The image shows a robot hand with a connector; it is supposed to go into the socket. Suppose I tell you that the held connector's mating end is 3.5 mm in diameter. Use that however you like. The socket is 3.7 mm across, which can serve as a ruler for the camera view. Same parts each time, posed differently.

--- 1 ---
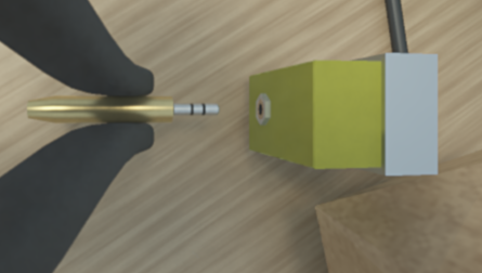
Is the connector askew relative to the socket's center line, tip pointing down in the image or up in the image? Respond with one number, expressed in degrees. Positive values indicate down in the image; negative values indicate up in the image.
0
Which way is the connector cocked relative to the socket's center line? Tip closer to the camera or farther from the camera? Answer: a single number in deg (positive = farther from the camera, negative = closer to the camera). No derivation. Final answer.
0
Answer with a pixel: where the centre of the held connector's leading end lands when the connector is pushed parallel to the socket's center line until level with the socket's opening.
x=260, y=109
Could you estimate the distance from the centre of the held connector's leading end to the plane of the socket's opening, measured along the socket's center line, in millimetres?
13 mm

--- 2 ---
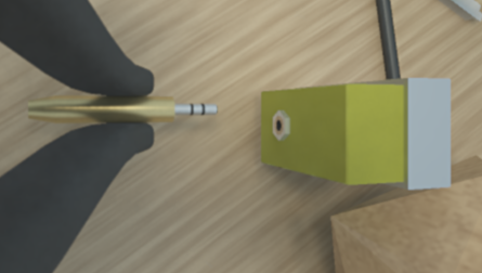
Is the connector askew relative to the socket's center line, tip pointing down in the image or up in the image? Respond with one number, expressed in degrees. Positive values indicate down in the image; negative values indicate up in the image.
0
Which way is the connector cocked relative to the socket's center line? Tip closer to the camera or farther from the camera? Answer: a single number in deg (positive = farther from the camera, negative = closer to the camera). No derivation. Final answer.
0
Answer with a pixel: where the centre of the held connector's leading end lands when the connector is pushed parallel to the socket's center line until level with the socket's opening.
x=279, y=109
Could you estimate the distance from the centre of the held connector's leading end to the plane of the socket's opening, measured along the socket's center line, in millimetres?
21 mm

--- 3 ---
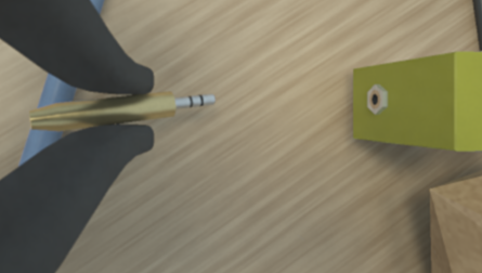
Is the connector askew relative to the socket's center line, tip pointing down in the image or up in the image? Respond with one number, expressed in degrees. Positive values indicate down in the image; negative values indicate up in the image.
-6
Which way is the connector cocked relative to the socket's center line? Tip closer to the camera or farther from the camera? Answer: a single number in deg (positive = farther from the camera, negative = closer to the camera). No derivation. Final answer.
12
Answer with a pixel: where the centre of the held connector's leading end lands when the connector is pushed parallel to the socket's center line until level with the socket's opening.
x=370, y=99
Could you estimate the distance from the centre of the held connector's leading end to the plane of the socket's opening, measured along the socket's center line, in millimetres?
53 mm

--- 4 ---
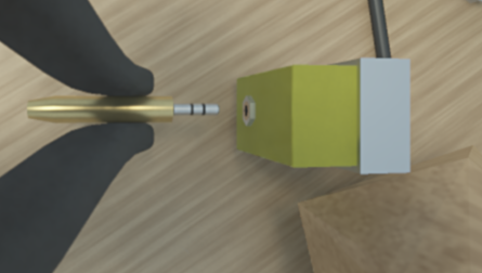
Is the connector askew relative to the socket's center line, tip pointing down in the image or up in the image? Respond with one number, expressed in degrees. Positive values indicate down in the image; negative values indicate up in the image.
0
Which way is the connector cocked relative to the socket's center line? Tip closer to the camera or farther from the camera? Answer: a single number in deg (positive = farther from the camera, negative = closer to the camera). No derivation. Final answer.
0
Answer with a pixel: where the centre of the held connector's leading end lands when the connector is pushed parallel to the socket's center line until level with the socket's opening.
x=252, y=109
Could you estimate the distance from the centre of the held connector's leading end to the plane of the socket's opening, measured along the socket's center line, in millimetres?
11 mm

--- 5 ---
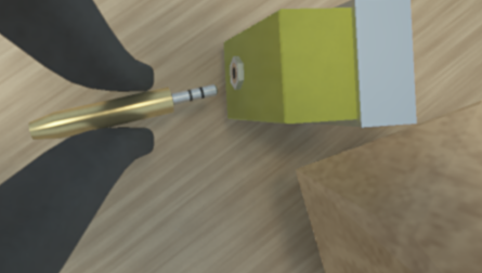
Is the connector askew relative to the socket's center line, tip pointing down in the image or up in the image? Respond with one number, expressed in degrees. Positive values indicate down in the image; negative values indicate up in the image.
-10
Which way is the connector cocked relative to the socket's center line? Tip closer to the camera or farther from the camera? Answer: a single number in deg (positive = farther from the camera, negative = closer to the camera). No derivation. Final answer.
1
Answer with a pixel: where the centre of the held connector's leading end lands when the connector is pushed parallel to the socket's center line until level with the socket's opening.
x=231, y=88
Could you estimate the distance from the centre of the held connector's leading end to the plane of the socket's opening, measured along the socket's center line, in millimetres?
5 mm

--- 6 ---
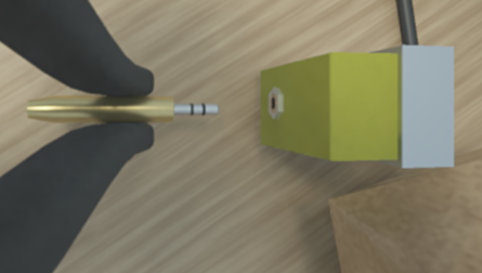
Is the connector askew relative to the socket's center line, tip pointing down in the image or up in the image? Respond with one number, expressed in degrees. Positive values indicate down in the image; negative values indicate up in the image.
0
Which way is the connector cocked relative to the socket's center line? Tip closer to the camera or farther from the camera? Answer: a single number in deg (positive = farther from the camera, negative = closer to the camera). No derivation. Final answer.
2
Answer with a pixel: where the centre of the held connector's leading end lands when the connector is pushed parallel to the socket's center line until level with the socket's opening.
x=271, y=109
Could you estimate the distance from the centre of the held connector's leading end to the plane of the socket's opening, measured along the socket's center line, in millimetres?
17 mm

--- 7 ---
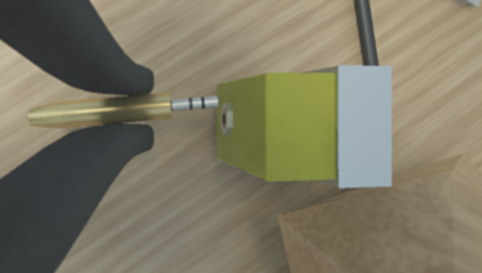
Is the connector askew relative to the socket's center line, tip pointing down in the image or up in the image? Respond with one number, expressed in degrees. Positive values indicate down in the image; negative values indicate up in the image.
-5
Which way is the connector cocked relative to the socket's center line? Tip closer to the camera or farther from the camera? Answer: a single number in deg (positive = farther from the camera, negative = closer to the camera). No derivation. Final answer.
-8
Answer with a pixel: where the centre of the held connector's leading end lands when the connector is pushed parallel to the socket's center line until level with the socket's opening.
x=229, y=101
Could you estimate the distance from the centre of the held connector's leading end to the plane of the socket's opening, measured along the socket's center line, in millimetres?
3 mm

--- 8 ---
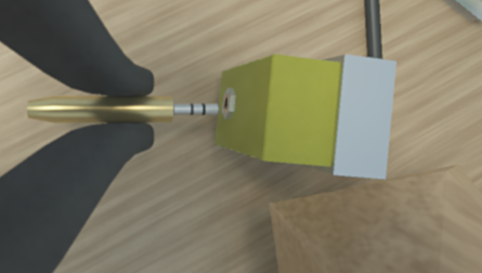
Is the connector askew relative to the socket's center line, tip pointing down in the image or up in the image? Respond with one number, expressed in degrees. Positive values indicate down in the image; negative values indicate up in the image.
-6
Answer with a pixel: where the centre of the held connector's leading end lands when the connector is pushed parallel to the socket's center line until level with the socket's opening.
x=228, y=110
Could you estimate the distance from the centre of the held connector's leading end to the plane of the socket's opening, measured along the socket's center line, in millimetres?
3 mm
